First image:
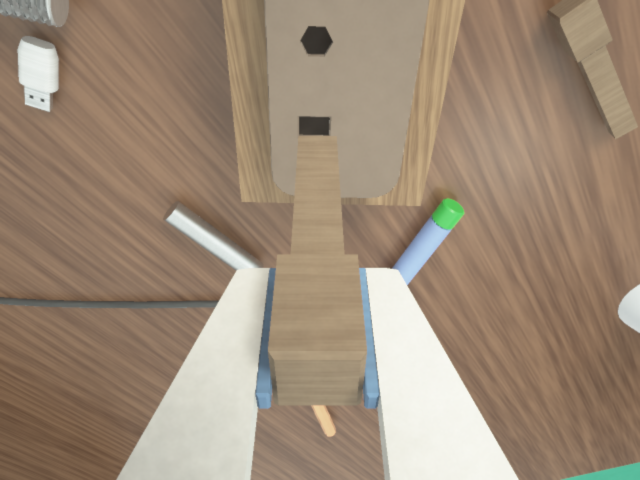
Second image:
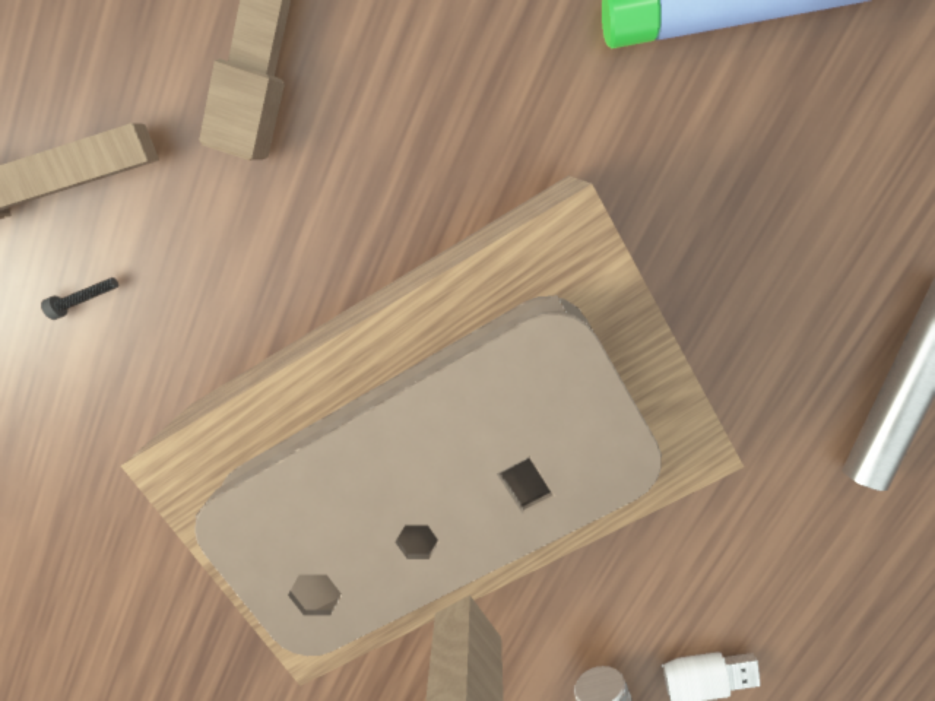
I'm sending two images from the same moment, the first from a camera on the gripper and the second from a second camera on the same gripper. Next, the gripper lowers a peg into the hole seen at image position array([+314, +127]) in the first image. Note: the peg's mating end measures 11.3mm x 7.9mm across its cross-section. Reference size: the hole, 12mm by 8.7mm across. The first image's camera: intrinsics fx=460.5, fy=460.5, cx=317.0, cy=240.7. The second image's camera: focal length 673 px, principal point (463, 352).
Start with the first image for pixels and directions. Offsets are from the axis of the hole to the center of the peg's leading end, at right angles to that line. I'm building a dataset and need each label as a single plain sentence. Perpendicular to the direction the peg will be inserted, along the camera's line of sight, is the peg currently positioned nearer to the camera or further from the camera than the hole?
It is positioned nearer to the camera.

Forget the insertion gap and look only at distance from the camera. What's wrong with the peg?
Too close to the camera.

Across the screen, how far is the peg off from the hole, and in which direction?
1.2 mm to the right

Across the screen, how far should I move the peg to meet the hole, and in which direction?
1.2 mm to the left
